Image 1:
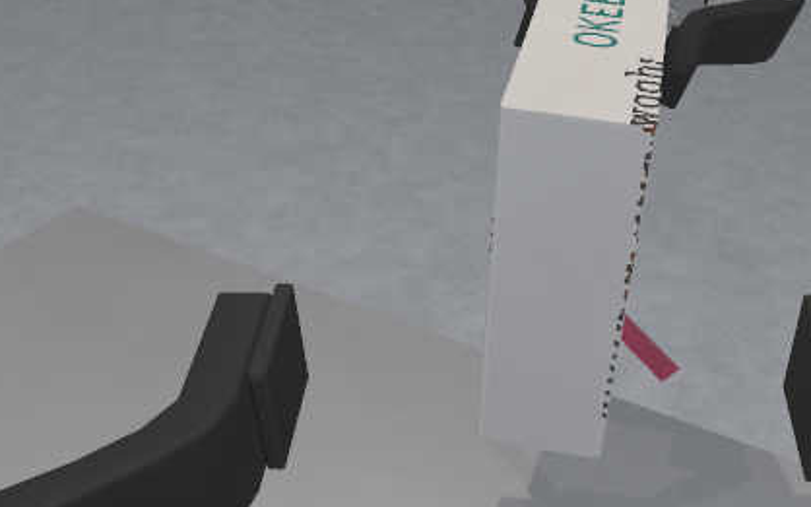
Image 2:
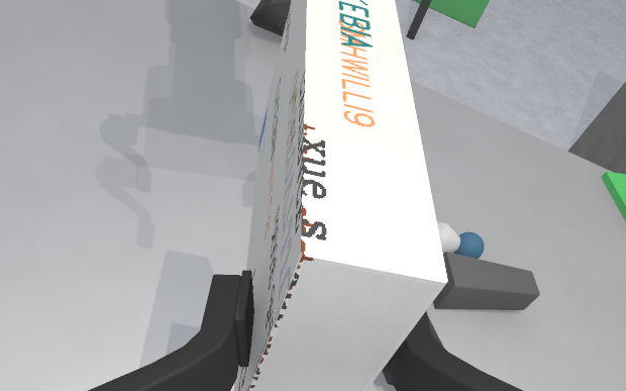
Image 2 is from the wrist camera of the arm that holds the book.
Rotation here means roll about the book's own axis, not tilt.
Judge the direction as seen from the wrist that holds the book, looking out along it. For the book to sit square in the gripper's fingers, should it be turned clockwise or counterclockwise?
counterclockwise

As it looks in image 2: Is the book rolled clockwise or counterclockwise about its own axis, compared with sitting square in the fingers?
clockwise

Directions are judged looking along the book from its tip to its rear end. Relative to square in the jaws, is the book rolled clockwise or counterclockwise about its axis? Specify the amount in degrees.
14.9° counterclockwise

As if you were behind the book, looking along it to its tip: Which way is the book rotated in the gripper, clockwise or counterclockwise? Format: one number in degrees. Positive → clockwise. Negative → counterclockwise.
14.9
